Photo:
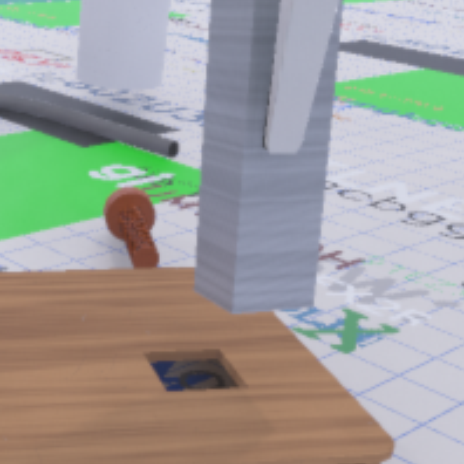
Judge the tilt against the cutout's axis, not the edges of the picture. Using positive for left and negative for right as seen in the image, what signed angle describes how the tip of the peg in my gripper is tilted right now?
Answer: -4°

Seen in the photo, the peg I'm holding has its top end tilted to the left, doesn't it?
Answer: Yes

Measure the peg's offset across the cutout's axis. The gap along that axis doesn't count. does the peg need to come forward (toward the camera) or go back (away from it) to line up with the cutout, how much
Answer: back, 4.6 mm

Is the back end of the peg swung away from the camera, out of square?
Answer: Yes

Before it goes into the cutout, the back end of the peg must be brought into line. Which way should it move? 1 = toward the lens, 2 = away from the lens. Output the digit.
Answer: 1

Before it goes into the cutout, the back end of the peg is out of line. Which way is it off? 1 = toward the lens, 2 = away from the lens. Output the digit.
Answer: 2

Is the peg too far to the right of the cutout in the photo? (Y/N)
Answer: Y
